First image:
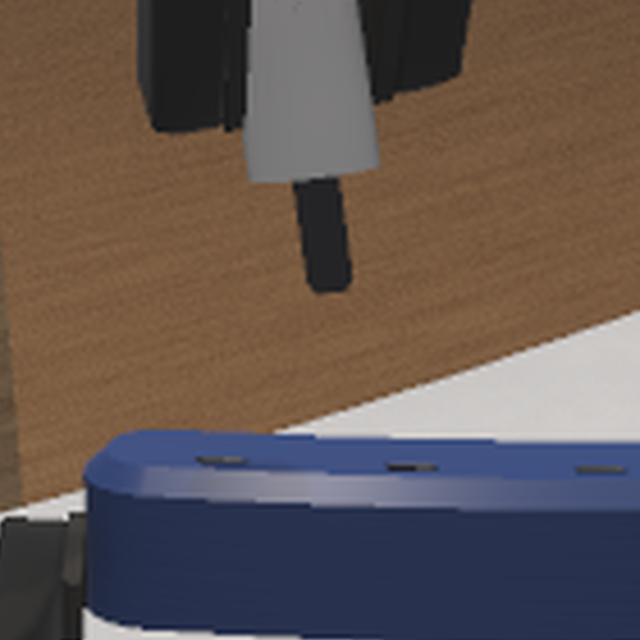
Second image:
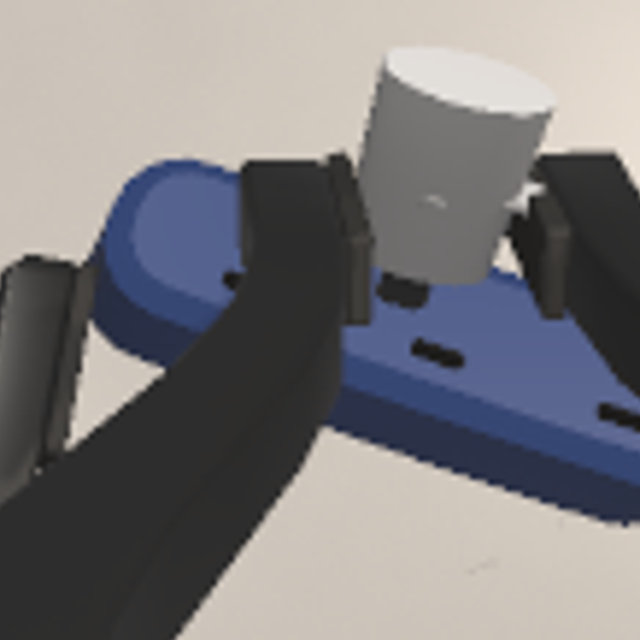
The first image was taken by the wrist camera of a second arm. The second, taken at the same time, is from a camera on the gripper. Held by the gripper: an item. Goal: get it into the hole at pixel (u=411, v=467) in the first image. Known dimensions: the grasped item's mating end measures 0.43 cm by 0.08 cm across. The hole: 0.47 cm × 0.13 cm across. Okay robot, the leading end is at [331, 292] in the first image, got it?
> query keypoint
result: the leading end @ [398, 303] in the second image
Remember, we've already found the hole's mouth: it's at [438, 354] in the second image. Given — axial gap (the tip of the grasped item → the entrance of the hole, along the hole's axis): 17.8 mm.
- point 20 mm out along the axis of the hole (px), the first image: [416, 260]
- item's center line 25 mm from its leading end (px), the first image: [292, 19]
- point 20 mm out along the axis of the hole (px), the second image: [502, 287]
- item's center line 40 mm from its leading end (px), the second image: [462, 103]
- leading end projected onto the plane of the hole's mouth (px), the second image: [348, 361]
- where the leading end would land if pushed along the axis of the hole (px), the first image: [328, 477]
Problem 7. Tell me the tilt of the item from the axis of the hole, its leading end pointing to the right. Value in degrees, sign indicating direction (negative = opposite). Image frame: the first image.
8
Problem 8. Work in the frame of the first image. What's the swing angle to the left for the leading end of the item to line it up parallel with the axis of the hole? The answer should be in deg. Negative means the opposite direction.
8
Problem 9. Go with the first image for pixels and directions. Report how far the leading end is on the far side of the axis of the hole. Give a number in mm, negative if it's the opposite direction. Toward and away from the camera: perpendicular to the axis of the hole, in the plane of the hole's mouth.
-3.0
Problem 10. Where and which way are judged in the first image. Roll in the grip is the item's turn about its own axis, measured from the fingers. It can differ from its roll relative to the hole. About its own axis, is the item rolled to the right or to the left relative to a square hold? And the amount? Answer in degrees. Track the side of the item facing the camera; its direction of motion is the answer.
Hard to tell from this view: probably between 37 deg left and 7 deg left. I'd look again from closer, or from another side.
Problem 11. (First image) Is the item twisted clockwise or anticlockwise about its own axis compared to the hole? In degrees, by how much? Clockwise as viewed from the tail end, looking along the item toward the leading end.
Can't tell exactly from this view: somewhere between 10 deg clockwise and 21 deg anticlockwise. A closer look or another angle would help.
